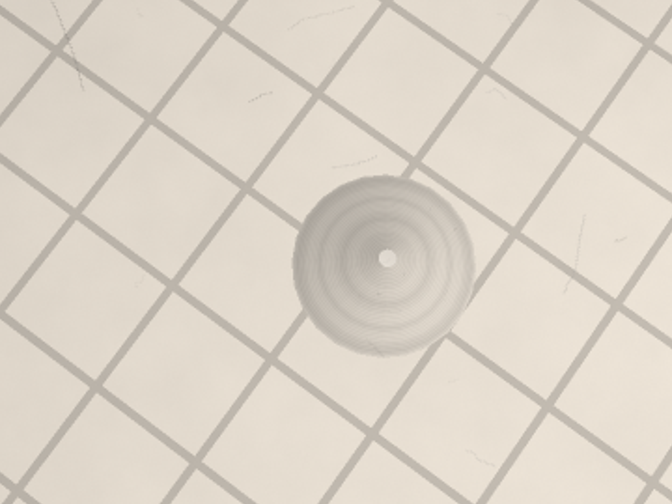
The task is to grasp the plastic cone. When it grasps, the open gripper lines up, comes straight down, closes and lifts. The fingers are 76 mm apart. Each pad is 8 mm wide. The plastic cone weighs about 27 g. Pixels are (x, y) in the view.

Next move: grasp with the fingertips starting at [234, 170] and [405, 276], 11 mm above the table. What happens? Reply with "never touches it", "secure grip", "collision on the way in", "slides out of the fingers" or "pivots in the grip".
collision on the way in
